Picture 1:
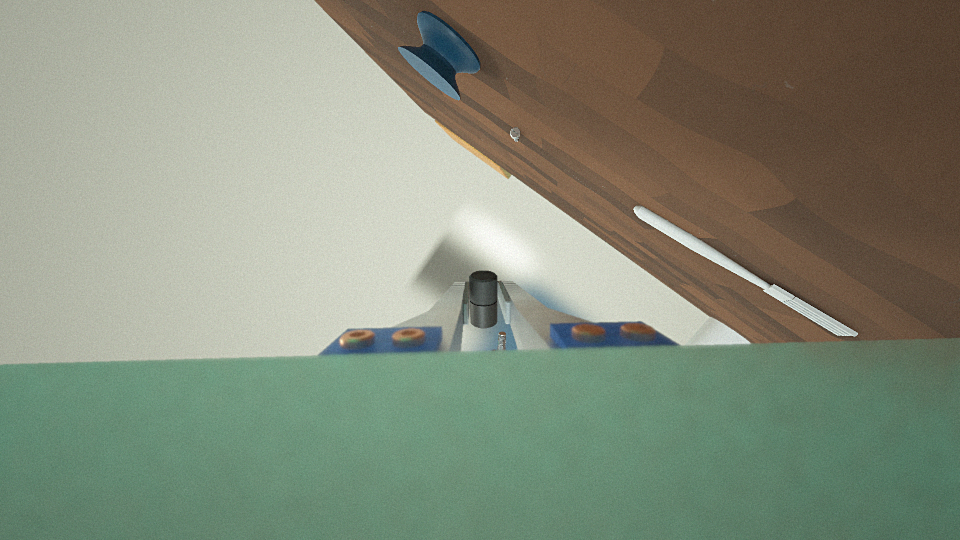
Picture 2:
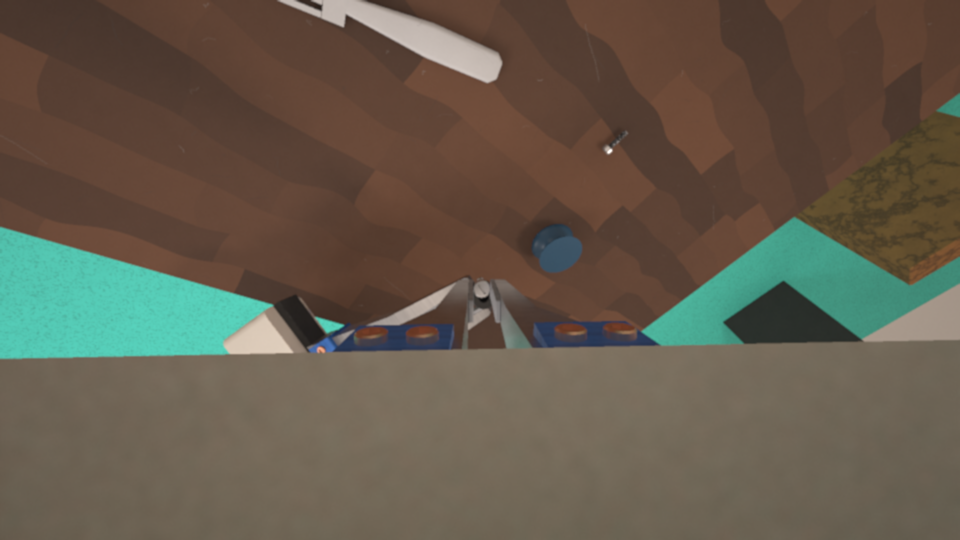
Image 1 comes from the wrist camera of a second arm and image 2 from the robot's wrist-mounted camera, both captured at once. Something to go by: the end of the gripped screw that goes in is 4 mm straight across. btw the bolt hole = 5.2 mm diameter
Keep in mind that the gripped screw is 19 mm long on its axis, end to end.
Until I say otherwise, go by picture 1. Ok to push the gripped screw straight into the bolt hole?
No. Swing the gripped screw's tail end 2° right, pivoting on its tip. Move the gripped screw 9 mm left and 4 mm toward the camera. Then guide it straight in.
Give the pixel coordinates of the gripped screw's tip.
[502, 333]
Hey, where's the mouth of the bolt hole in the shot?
[483, 321]
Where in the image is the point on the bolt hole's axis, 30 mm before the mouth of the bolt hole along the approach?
[484, 373]
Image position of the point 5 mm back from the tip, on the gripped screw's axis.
[501, 342]
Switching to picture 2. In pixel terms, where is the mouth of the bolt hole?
[483, 297]
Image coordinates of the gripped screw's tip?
[480, 281]
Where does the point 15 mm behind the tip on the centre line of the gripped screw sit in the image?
[481, 287]
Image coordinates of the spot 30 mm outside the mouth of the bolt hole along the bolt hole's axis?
[486, 310]
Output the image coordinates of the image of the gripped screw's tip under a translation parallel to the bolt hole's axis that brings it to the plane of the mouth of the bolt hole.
[480, 278]
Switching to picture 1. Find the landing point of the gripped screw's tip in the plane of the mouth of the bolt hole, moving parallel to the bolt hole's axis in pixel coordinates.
[502, 317]
